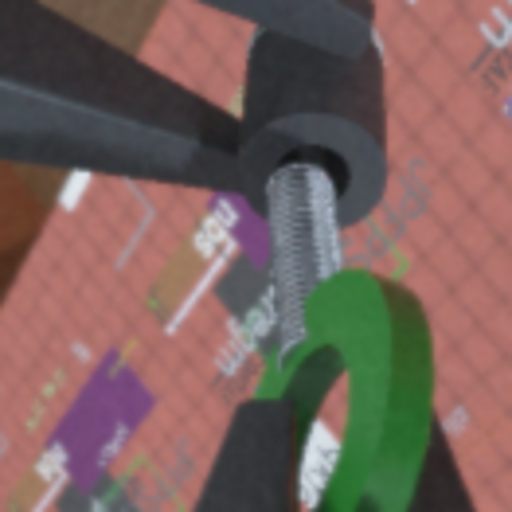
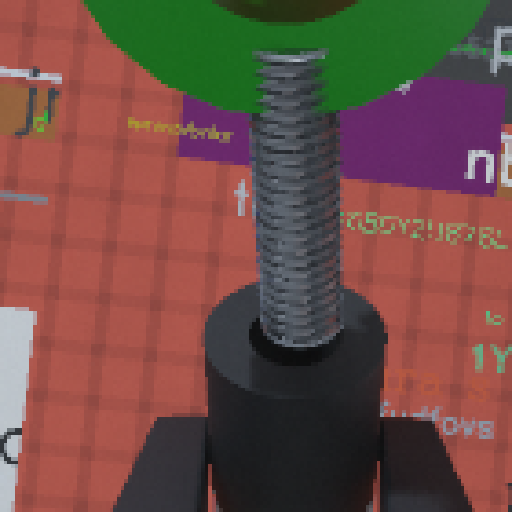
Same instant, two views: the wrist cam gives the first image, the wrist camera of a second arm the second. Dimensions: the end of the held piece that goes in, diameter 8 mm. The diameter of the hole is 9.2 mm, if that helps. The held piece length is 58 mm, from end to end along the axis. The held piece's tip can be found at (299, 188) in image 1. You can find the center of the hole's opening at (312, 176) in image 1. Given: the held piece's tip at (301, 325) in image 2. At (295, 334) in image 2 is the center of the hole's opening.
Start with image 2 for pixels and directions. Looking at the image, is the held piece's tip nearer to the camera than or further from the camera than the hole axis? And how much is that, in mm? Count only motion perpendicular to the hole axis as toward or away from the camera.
nearer, 1.4 mm

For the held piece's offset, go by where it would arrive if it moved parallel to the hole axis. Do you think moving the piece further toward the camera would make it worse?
Yes

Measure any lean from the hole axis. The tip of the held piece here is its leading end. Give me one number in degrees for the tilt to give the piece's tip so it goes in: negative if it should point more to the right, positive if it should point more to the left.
+2°

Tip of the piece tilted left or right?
Right

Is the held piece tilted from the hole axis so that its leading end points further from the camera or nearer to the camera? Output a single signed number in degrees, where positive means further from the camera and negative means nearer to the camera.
-4

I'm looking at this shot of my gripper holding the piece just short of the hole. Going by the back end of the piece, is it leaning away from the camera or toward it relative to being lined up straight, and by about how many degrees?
Away from the camera, 4°

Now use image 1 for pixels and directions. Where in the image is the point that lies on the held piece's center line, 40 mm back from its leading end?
(322, 440)

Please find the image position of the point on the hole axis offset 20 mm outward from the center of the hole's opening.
(310, 290)

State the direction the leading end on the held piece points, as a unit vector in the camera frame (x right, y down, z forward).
[-0.07, -0.76, 0.64]

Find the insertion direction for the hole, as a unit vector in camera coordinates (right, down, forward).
[0.01, -0.77, 0.64]

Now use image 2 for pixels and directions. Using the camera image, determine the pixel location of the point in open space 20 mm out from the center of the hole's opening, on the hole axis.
(296, 159)

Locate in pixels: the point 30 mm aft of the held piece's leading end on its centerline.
(290, 22)

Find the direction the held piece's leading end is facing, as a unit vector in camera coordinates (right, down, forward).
[0.04, 0.72, 0.70]

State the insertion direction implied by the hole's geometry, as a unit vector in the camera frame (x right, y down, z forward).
[0.00, 0.67, 0.74]

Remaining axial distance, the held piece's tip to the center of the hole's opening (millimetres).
2.4 mm

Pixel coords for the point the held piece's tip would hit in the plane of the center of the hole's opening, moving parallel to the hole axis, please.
(301, 344)

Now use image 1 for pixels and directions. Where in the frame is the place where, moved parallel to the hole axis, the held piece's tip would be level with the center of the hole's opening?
(299, 175)

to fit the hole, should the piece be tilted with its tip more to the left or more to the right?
right

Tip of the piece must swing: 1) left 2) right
2
